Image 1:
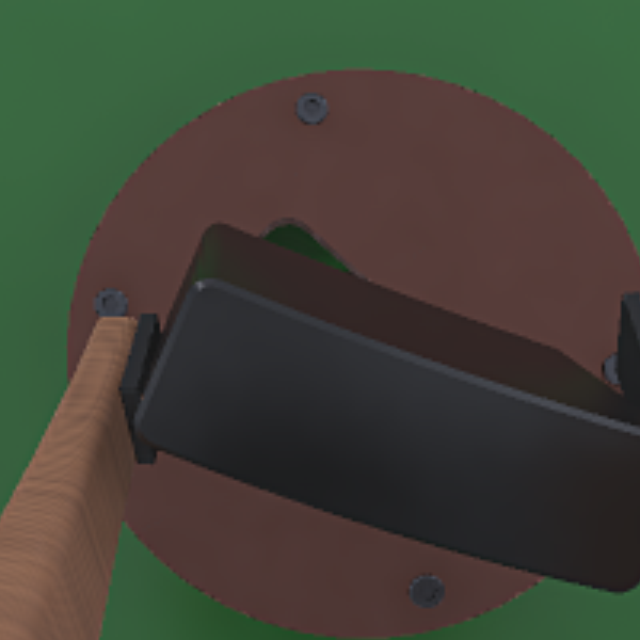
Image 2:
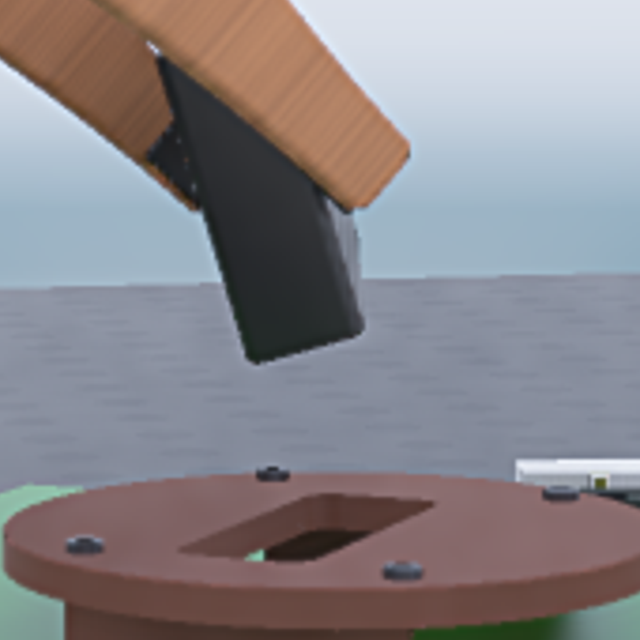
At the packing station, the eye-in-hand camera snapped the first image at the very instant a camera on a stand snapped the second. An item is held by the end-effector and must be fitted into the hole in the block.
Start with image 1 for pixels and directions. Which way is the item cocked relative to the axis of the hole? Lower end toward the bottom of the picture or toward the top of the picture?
up
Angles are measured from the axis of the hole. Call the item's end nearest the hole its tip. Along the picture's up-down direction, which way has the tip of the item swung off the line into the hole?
Upward
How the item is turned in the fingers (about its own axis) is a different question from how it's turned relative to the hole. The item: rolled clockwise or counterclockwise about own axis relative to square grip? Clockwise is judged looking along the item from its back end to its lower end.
clockwise
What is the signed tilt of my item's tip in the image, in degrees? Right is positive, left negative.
-3.7°
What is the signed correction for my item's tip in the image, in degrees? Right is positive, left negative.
3.7°
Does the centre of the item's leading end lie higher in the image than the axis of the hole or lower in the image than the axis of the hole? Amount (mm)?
lower, 1 mm
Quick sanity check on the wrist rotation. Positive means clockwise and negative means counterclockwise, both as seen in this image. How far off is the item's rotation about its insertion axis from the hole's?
-21.2°
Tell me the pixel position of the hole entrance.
(368, 366)
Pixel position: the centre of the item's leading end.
(369, 348)
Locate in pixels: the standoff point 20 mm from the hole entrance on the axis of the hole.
(375, 355)
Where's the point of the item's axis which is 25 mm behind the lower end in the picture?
(393, 393)
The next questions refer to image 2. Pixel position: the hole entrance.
(311, 526)
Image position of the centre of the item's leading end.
(306, 299)
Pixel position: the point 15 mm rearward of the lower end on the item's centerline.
(280, 212)
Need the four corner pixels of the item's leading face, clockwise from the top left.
(255, 265), (355, 237), (361, 335), (252, 366)
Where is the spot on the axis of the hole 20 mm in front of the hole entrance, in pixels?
(312, 404)
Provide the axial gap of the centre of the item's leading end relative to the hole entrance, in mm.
37 mm
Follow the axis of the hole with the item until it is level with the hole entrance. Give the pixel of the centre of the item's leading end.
(305, 524)
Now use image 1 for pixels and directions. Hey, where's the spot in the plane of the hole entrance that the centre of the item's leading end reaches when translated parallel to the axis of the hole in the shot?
(357, 369)
